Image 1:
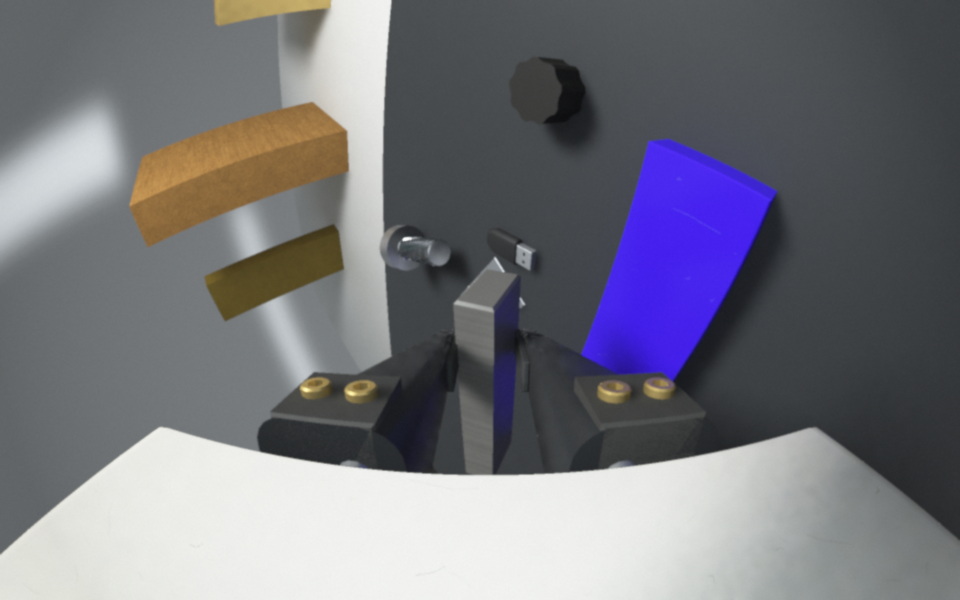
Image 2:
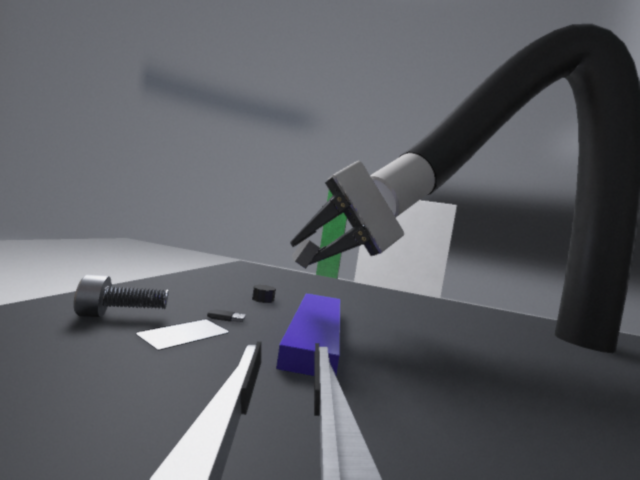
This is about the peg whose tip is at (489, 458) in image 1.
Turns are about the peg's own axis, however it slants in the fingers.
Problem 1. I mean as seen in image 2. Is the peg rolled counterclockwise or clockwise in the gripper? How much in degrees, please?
22.3° counterclockwise
